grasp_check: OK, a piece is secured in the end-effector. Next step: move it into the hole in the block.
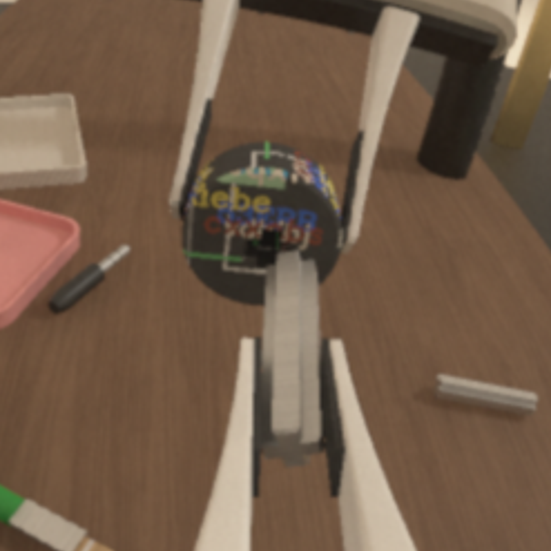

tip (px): (292, 269)
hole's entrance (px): (269, 251)
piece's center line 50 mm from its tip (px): (291, 415)
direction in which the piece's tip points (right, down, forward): [0.02, -0.70, 0.71]
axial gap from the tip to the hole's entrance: 12.1 mm
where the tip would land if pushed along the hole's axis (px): (291, 245)
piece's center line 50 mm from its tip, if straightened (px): (296, 406)
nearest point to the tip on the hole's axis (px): (268, 275)

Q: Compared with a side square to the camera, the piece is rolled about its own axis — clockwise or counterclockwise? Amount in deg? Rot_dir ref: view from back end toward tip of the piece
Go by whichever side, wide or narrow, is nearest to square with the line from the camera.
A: counterclockwise, 11°

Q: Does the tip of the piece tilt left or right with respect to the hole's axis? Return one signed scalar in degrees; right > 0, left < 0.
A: 1

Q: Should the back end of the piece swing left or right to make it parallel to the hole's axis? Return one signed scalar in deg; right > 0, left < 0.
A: 1

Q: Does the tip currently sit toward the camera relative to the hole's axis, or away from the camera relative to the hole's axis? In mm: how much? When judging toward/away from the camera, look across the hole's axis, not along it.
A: toward, 1.7 mm

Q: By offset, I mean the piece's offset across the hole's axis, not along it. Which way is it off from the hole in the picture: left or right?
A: Right

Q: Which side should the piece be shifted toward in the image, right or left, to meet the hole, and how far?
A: Left, 6.1 mm

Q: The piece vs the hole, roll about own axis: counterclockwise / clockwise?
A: counterclockwise

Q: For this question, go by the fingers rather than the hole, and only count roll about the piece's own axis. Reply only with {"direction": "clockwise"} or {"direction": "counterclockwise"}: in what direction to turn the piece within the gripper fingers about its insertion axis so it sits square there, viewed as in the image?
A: {"direction": "clockwise"}

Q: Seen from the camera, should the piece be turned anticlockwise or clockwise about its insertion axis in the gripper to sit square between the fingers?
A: Clockwise

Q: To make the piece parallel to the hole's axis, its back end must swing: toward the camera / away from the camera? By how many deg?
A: toward, 3°

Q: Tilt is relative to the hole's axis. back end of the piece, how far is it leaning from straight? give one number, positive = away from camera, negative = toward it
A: +3°
